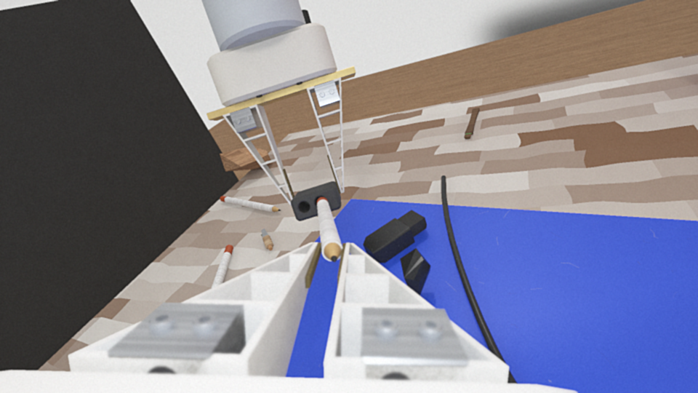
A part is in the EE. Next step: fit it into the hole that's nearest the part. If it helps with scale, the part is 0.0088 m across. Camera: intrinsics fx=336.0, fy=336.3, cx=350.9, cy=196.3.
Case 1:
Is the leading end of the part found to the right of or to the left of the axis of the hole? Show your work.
Leading end at (322, 202), hole at (320, 202)
Gap along the axis ≈ 2.4 mm
Pushed straight in, it lands at (322, 201)
Its miss has a component of 1.9 px right
Scale that way ≈ 1.23 px/mm
Offset = 1.9 / 1.23 = 1.5 mm
=> right
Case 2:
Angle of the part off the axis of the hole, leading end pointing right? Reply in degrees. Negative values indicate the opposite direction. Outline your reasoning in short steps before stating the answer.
Leading end at (322, 202)
50 mm back along its center line: (324, 213)
If it were straight, that would be at (318, 216)
The difference has a component of 6.0 px right
At about 1.52 px/mm, that's 6.0 / 1.52 = 3.9 mm
Its tail end leans asin(3.9 / 50) = 4° that way, so its leading end points left
=> -4
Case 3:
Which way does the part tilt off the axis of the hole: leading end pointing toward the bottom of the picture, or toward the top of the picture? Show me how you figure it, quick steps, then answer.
Leading end at (322, 202)
50 mm back along its center line: (324, 213)
If it were straight, that would be at (318, 216)
The difference has a component of 2.2 px toward the top of the picture
At about 1.49 px/mm, that's 2.2 / 1.49 = 1.5 mm
Its tail end leans asin(1.5 / 50) = 2° that way, so its leading end points toward the bottom of the picture
=> down
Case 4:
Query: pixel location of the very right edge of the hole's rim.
(326, 202)
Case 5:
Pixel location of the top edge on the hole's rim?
(320, 196)
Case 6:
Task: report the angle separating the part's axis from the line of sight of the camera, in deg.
9
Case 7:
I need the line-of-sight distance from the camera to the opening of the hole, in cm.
27.4 cm
